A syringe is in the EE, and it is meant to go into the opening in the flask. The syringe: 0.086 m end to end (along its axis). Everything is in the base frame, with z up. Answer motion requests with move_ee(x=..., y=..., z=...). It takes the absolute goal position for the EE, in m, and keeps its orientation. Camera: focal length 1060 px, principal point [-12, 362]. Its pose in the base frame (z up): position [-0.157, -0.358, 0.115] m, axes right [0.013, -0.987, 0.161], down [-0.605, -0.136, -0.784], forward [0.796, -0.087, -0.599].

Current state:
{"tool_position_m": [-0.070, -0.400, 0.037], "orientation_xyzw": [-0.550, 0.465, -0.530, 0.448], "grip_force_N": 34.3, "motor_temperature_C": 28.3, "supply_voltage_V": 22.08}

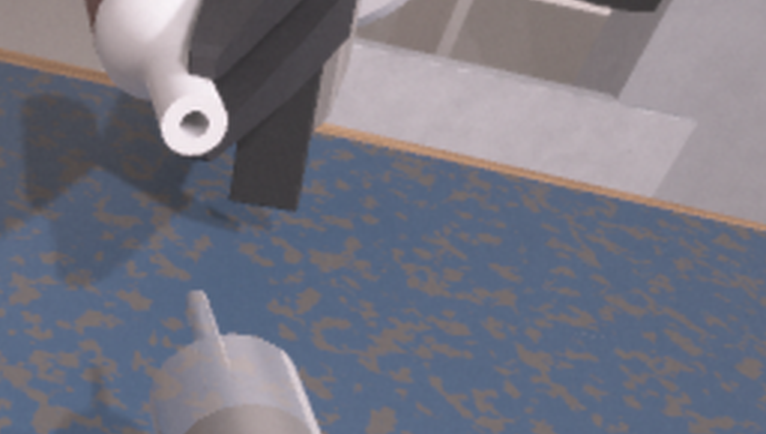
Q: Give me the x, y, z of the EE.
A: [-0.070, -0.400, 0.037]
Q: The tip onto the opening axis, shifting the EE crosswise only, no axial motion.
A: move_ee(x=-0.069, y=-0.397, z=0.057)
